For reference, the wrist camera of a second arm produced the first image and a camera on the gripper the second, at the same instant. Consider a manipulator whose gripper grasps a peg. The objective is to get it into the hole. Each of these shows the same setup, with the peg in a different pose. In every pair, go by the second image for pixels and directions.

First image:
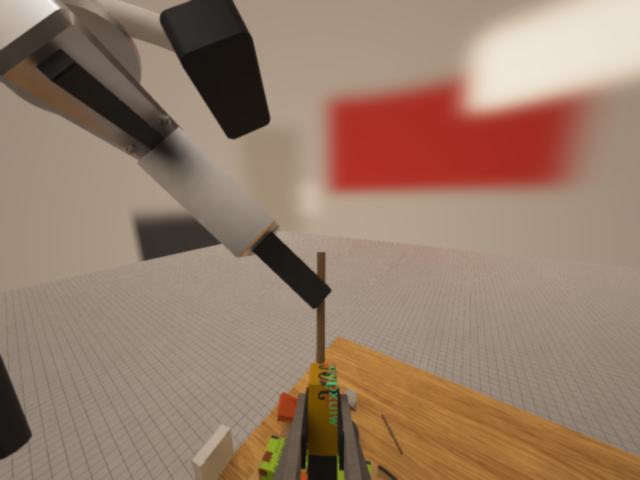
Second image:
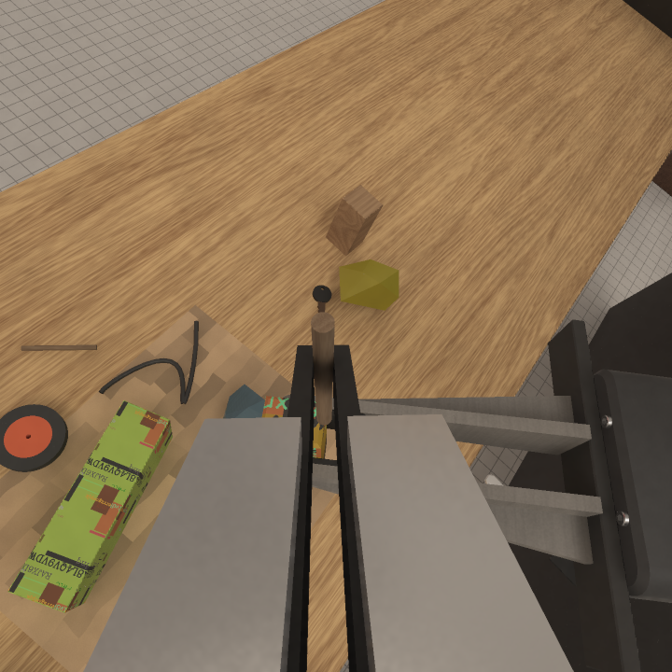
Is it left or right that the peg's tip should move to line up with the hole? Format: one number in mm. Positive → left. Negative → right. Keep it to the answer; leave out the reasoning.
7.2
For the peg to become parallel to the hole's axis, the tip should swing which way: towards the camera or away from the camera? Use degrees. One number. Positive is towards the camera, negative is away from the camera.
0.0
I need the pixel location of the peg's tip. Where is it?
(324, 417)
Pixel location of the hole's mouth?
(301, 415)
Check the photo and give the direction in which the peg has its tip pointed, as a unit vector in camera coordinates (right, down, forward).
[-0.02, 0.47, 0.88]

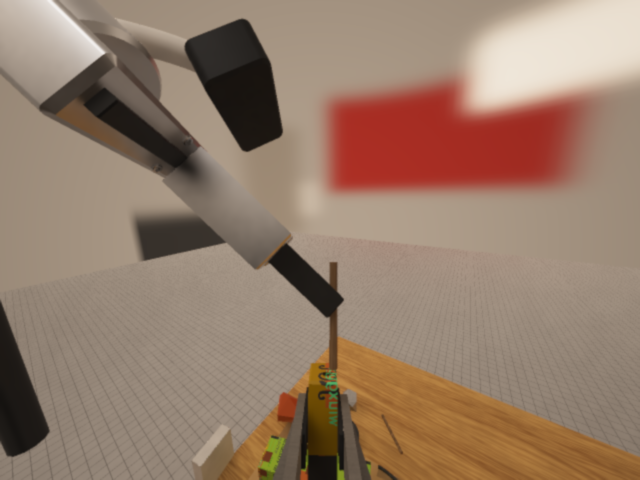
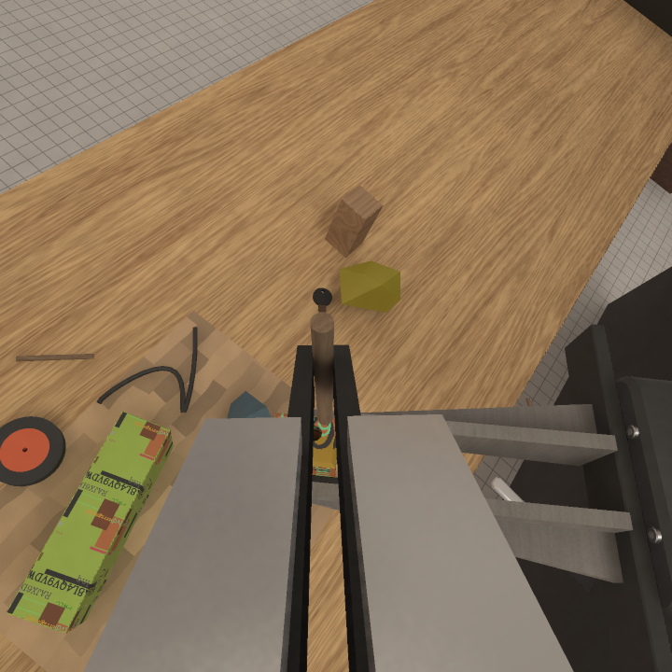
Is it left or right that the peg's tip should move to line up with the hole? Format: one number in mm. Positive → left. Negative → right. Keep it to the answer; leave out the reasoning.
3.8
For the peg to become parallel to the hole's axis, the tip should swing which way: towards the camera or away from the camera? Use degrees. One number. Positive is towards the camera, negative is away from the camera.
0.0
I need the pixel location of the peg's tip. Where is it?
(325, 417)
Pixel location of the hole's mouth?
(314, 433)
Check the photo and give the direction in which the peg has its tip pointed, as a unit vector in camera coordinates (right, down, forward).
[-0.01, 0.47, 0.88]
